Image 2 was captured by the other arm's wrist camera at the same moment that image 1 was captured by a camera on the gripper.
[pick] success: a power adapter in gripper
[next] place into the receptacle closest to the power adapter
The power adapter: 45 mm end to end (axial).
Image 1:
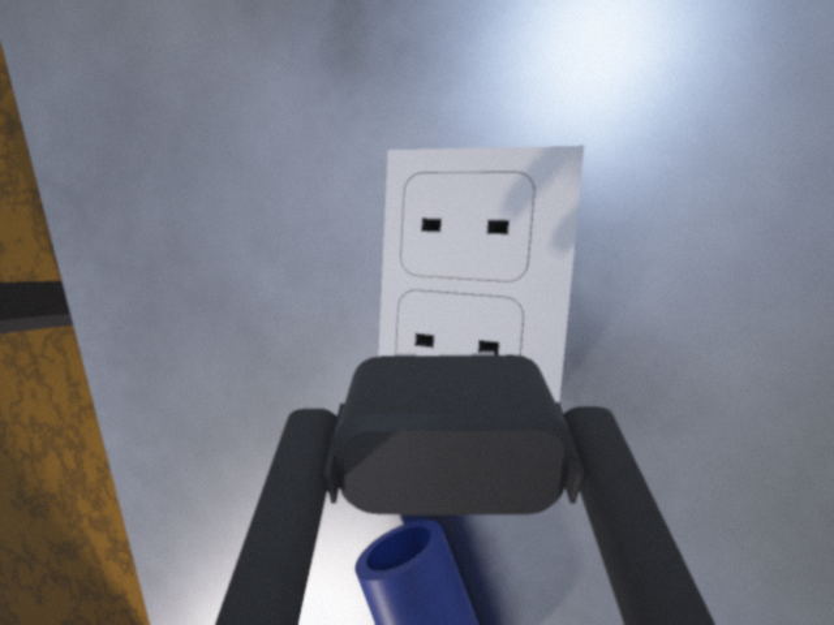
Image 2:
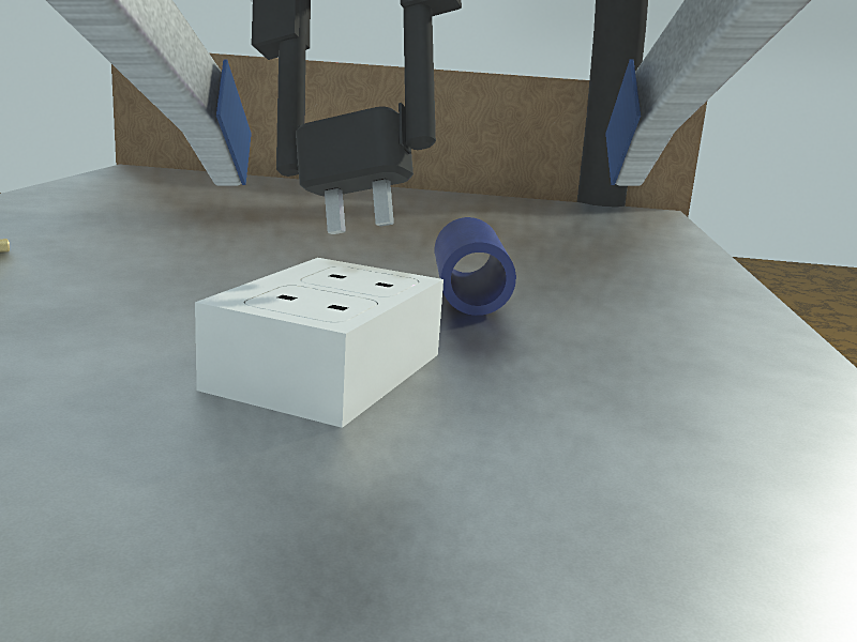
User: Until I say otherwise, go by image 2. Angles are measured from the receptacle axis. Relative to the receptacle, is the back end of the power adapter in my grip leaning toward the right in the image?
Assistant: No

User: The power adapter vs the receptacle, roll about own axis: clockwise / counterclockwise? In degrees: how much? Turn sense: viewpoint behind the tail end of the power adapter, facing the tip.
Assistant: Counterclockwise, 2°

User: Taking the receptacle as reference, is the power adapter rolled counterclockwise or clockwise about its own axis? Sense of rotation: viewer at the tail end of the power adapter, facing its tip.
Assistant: Counterclockwise

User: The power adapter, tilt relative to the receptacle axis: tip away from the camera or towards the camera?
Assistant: Towards

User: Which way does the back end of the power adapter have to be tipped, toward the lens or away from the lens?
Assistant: Toward the lens

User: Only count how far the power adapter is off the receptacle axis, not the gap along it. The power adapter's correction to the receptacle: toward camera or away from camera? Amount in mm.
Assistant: Toward camera, 0.9 mm.
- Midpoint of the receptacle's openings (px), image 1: x=455, y=343
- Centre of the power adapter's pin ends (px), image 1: x=443, y=358
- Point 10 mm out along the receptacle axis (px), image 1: x=448, y=349
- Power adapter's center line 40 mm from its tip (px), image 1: x=451, y=456
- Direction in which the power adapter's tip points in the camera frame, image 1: [0.02, -0.40, 0.92]
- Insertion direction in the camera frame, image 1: [0.30, -0.10, 0.95]
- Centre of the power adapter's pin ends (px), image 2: x=360, y=229
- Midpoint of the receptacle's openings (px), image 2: x=360, y=280
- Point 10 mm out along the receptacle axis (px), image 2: x=361, y=257
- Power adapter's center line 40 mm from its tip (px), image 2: x=352, y=133
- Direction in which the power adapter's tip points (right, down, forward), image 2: [0.09, 0.99, -0.08]
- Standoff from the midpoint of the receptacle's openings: 21.6 mm
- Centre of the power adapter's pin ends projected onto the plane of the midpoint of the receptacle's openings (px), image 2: x=358, y=279
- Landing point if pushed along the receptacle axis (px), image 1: x=459, y=345

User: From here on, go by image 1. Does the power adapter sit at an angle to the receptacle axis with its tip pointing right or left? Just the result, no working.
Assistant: Left

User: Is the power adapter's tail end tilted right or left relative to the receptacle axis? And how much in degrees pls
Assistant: Right, 16°

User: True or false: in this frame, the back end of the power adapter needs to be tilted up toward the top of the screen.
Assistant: True
